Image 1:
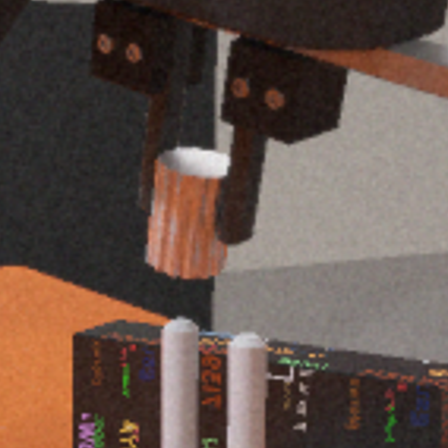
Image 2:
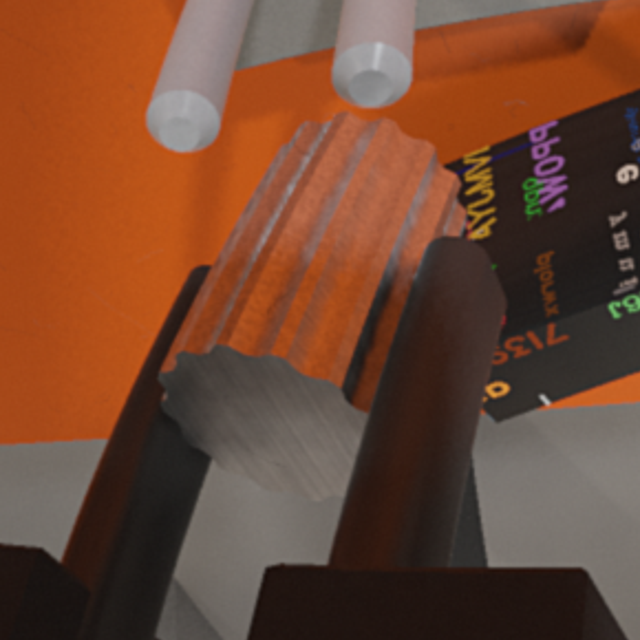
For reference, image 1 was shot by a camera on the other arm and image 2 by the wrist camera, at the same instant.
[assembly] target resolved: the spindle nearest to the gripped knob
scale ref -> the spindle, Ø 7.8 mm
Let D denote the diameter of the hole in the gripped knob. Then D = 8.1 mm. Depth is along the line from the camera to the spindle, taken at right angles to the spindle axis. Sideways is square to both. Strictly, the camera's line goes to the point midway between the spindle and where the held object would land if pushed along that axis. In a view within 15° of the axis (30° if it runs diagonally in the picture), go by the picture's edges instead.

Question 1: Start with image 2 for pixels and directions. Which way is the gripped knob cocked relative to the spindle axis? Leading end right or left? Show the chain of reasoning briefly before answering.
Leading end at [368, 198]
20 mm back along its center line: [287, 389]
If it were straight, that would be at [368, 403]
The difference has a component of 80.8 px left
At about 13.72 px/mm, that's 80.8 / 13.72 = 5.9 mm
Its rear end leans asin(5.9 / 20) = 17° that way, so its leading end points right
Answer: right
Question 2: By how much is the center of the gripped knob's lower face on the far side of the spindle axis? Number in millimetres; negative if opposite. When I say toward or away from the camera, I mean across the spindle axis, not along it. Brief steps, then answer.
Image 2: leading end at [368, 198], spindle at [370, 88]
Image 1: leading end at [185, 261], spindle at [181, 320]
Let g be the gap along the axis, d the offset away from image 2's camera, and s the offset to the right in image 2
s ≈ 0.4 mm
In image 2 it looks 9.1 mm out along the axis: 0.62 g + 0.79 d = 9.1
In image 1 it looks 13.1 mm out along the axis: 0.98 g + 0.1 d + 0.18 s = 13.1
Solving: g = 13.2 mm, d = 1.2 mm
Answer: 1.2
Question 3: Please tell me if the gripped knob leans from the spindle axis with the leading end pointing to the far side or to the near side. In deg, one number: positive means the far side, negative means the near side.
2
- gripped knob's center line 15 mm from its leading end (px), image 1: [193, 199]
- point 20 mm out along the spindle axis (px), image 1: [181, 231]
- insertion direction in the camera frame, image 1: [-0.01, 0.99, 0.13]
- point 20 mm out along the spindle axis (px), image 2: [362, 249]
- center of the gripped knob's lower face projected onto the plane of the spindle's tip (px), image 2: [374, 98]
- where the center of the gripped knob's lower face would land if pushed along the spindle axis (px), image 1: [185, 319]
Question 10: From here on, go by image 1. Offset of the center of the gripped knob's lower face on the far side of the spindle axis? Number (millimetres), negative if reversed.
0.9
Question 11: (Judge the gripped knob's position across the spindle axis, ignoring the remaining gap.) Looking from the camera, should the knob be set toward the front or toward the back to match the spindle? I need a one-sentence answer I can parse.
It should be set toward the front.
